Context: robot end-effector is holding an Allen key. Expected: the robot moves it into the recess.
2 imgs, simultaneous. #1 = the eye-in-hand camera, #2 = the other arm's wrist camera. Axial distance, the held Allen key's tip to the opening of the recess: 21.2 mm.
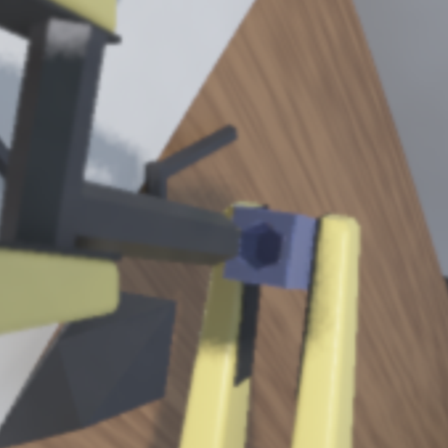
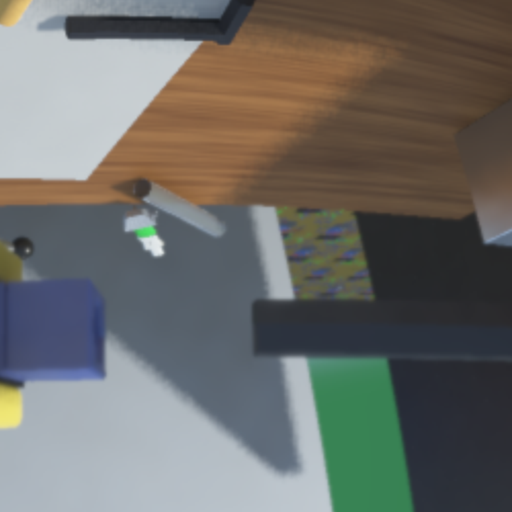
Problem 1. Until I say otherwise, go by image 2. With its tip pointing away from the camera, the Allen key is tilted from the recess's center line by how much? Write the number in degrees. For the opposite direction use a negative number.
0
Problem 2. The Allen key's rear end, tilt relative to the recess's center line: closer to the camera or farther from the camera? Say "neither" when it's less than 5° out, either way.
neither
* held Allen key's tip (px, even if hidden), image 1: [219, 240]
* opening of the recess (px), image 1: [259, 246]
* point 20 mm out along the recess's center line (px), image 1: [221, 239]
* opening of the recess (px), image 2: [99, 331]
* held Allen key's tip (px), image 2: [252, 328]
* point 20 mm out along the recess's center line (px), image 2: [244, 328]
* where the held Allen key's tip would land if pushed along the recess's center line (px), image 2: [98, 331]
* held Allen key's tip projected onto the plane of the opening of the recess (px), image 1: [259, 246]
